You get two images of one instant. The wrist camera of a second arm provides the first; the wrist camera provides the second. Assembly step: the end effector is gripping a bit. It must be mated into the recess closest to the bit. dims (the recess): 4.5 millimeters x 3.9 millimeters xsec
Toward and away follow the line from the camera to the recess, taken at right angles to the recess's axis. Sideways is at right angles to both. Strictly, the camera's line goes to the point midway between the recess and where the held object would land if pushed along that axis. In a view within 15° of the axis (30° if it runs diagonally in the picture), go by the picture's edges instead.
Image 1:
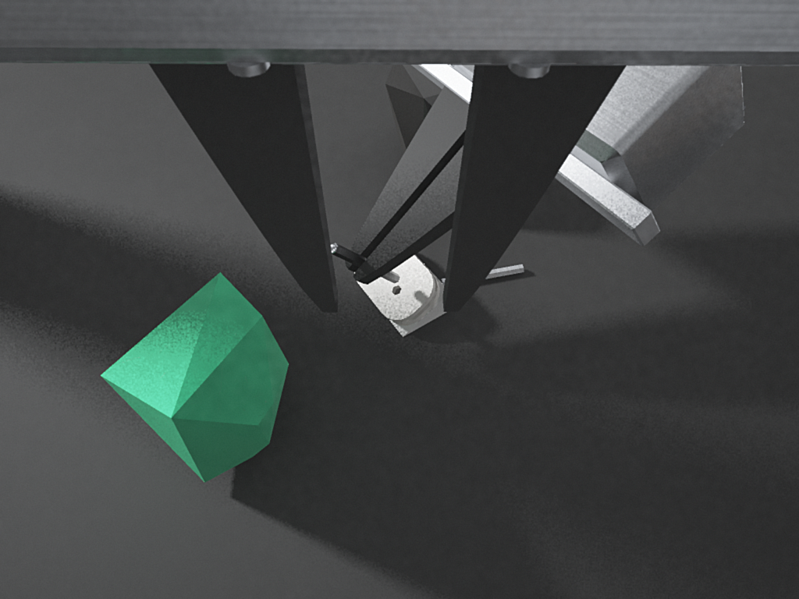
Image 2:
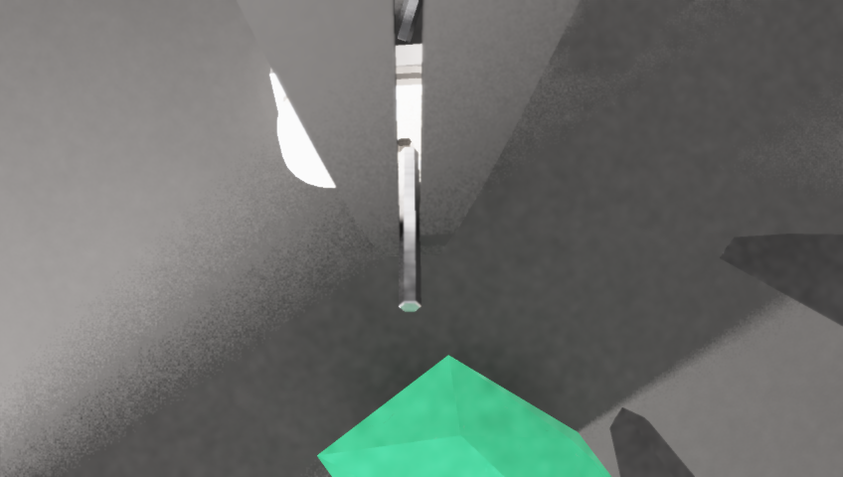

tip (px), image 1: (396, 278)
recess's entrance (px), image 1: (396, 290)
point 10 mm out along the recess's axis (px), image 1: (385, 280)
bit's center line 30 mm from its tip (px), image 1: (345, 254)
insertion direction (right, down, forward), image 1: [0.43, 0.35, 0.83]
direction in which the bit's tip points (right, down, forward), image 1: [0.58, 0.25, 0.78]
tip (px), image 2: (409, 152)
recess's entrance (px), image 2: (404, 145)
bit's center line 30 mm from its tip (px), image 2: (409, 277)
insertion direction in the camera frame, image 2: [-0.05, -0.70, 0.71]
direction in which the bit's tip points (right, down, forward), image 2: [-0.01, -0.82, 0.57]
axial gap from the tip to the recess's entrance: 0.7 cm
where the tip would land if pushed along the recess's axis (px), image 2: (407, 131)
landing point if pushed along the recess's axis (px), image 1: (404, 285)
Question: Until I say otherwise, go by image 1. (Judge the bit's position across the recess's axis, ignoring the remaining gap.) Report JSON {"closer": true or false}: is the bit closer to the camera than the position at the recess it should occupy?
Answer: {"closer": true}
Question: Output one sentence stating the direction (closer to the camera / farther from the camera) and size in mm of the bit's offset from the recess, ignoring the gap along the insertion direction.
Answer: The bit is 1 mm closer to the camera.
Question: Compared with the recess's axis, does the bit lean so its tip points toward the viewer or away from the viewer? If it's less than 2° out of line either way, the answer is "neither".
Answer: toward
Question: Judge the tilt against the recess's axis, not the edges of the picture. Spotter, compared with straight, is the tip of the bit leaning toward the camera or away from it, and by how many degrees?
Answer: Toward the camera, 4°
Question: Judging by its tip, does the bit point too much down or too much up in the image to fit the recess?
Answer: up
